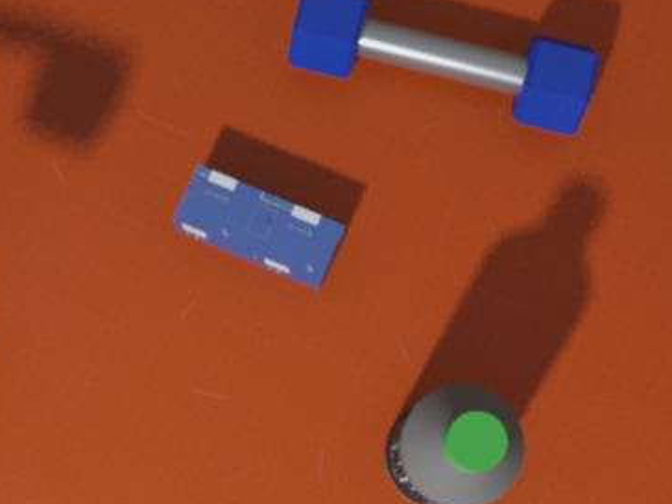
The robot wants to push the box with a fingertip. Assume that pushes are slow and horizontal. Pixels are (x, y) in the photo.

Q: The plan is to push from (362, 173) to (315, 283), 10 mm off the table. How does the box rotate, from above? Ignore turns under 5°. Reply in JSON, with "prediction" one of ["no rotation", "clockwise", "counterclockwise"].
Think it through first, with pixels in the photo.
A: In the photo, it goes mostly down.
The center of mass is at (259, 228).
The push's line passes right of the center of mass.
Pushing down, right of the center of mass, turns it clockwise.
Answer: {"prediction": "clockwise"}
